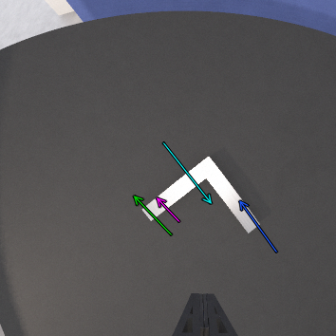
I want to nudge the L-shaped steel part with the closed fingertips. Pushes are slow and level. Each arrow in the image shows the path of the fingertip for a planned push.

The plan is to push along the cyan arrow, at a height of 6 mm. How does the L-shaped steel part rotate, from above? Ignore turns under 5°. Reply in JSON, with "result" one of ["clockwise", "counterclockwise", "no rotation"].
{"result": "no rotation"}
